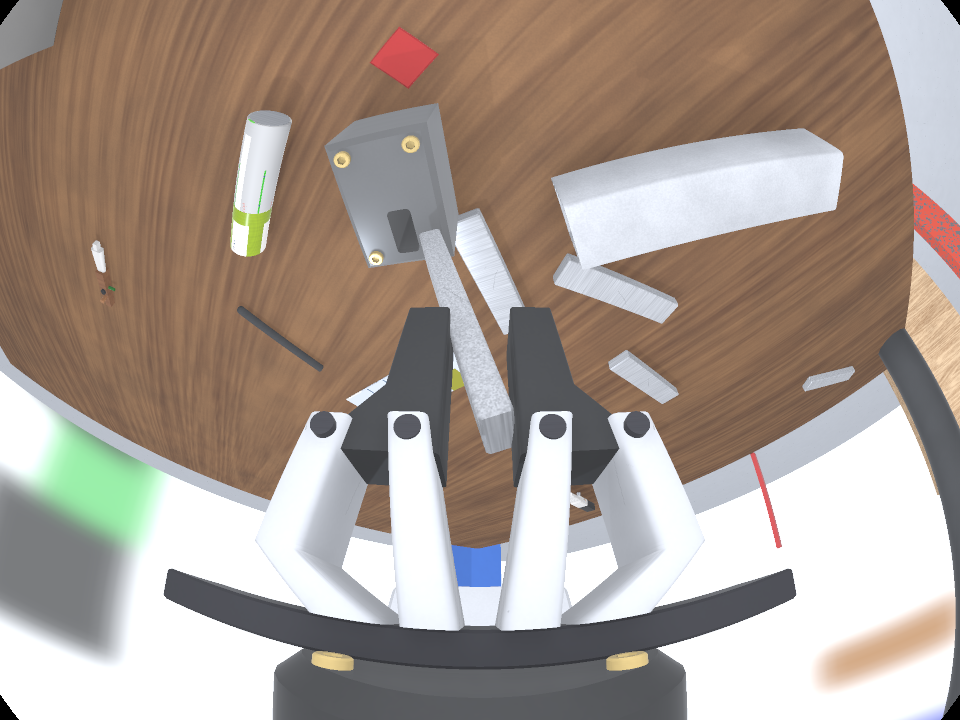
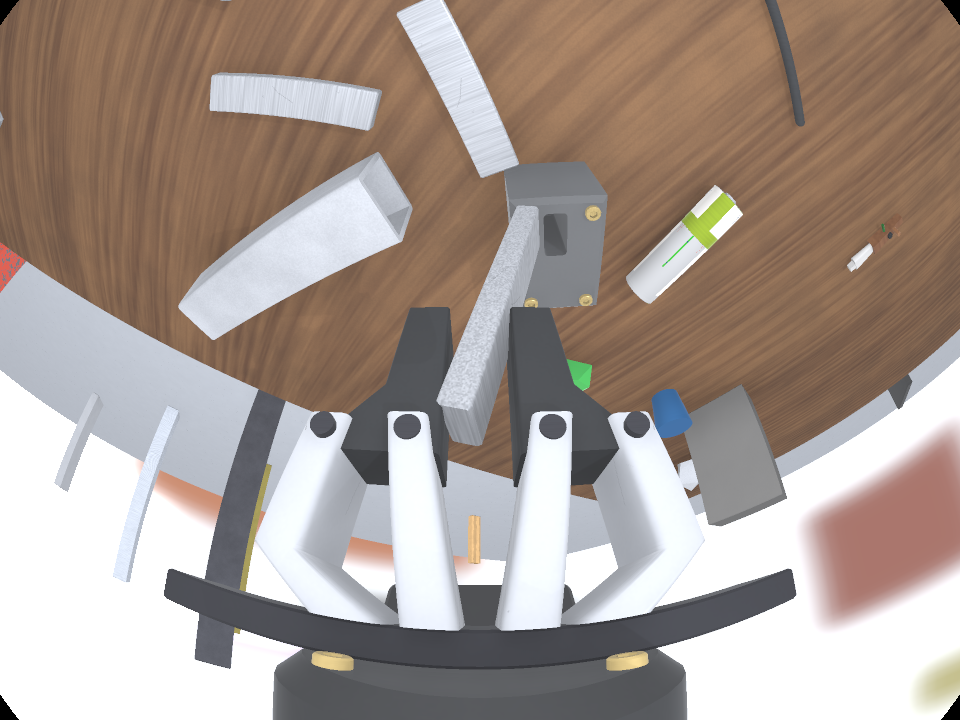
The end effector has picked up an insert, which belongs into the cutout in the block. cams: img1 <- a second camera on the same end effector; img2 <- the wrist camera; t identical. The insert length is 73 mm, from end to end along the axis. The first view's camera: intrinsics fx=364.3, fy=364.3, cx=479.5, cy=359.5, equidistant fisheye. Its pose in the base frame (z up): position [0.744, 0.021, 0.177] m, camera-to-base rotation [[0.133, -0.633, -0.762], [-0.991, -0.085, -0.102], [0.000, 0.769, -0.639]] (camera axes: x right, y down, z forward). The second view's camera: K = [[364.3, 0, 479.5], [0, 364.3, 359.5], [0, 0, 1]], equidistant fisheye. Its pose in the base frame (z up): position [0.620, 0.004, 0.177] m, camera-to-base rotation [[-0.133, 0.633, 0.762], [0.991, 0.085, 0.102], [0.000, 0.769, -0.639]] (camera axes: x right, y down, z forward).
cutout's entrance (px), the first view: (403, 231)
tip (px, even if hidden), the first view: (433, 250)
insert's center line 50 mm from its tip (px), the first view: (470, 354)
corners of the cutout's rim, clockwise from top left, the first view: (385, 212), (409, 208), (420, 250), (398, 253)
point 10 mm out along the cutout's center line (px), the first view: (398, 247)
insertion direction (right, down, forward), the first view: [0.00, -0.77, 0.64]
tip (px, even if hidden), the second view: (528, 226)
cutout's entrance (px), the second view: (555, 235)
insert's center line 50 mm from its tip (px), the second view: (489, 340)
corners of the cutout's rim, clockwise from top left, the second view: (543, 214), (567, 213), (566, 255), (544, 256)
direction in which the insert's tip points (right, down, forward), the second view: [0.27, -0.77, 0.58]
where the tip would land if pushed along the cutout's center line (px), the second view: (527, 220)
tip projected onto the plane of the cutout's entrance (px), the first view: (434, 243)
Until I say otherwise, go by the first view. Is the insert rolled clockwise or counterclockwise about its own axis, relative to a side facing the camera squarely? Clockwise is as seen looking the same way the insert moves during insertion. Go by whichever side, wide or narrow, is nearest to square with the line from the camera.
clockwise
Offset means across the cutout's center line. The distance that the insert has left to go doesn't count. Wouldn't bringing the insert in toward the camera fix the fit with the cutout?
Yes
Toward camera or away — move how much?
2.0 mm toward the camera.
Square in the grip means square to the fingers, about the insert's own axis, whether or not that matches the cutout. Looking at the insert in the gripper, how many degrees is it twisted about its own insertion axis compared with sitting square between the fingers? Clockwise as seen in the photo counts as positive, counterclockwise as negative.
-7.4°
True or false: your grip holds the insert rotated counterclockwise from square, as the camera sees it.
True
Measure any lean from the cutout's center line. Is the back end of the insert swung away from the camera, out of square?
No
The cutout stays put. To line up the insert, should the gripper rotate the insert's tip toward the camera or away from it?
Rotate the tip 7.3° toward the camera.
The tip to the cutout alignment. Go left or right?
left
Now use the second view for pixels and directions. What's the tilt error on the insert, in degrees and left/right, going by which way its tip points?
15.6° right
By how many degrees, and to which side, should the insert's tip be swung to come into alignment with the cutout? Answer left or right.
15.6 degrees, left
